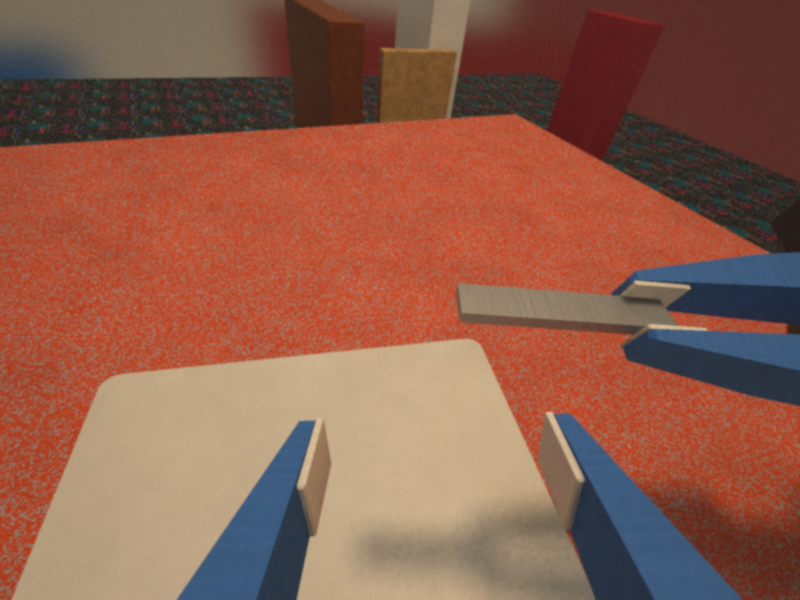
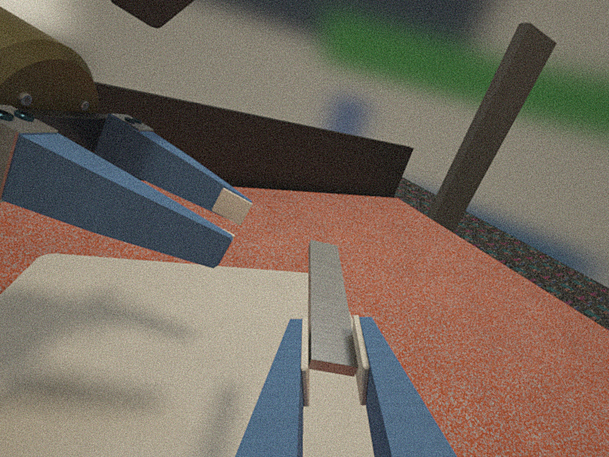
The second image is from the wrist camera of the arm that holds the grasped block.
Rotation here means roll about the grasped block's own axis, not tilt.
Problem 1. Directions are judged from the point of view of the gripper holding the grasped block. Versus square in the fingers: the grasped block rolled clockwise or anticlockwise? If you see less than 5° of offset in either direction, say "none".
Clockwise

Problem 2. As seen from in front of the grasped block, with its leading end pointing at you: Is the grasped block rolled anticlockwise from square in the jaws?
Yes

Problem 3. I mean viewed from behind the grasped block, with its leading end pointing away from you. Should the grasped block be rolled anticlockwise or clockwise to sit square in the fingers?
Anticlockwise
